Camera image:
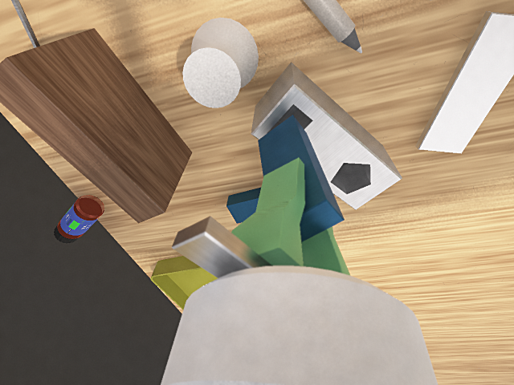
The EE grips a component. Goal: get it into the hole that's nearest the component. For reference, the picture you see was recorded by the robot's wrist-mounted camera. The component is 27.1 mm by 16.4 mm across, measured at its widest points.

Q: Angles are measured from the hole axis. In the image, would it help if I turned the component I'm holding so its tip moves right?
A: Yes
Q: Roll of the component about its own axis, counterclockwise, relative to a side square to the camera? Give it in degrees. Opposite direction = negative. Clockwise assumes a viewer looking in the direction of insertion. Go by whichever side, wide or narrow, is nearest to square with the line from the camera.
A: 20
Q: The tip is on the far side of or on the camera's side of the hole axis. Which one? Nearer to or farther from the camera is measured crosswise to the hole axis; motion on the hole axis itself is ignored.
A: far side
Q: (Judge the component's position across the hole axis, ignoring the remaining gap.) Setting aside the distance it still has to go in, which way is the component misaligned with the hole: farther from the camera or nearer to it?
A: Farther
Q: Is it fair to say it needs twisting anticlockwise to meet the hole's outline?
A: Yes
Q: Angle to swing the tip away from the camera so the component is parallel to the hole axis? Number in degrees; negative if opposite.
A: 2
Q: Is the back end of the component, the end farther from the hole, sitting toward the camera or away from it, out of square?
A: Away from it
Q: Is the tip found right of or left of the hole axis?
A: left
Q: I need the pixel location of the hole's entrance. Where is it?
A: x=288, y=128
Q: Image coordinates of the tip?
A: x=282, y=136
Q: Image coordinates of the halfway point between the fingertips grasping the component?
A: x=296, y=184
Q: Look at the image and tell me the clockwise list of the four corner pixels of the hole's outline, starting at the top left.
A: x=293, y=104, x=313, y=120, x=284, y=149, x=265, y=135
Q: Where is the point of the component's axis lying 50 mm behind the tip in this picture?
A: x=296, y=185
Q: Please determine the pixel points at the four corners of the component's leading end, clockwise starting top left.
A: x=258, y=139, x=292, y=115, x=305, y=132, x=272, y=155
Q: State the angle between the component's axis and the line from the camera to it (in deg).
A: 31°
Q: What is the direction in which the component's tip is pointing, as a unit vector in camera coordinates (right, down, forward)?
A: [-0.07, -0.66, 0.75]
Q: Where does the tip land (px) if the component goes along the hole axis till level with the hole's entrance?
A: x=281, y=130
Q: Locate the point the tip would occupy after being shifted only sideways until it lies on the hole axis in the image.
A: x=288, y=134
